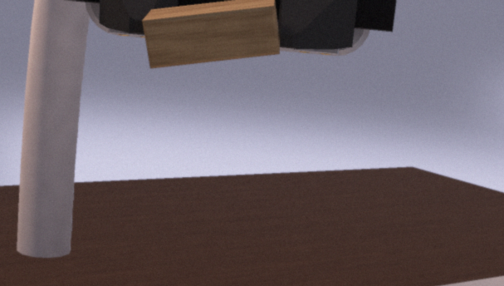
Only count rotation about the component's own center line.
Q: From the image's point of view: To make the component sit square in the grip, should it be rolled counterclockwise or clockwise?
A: clockwise
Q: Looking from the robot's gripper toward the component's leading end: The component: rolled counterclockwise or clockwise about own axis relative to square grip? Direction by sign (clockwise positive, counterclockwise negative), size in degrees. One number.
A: 12
